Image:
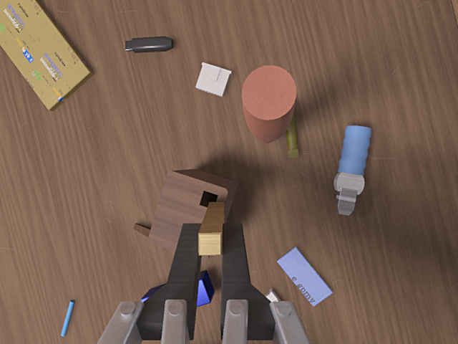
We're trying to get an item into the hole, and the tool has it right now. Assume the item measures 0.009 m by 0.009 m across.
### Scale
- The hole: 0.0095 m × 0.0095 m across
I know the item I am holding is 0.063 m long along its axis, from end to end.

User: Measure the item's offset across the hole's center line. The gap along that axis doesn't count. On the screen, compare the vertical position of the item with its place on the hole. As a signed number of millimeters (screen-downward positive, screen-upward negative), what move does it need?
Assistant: -5.2 mm
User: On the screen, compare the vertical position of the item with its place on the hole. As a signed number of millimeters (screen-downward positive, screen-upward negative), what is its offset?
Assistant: +5.2 mm
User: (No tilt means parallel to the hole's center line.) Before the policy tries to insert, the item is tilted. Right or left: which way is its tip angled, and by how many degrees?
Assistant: Left, 8 degrees
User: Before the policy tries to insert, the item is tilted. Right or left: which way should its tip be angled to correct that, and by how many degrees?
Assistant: Right, 8 degrees
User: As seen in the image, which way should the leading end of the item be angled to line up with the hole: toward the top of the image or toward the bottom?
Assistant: bottom
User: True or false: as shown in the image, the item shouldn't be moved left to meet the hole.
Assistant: False
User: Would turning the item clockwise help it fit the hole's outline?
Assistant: Yes.
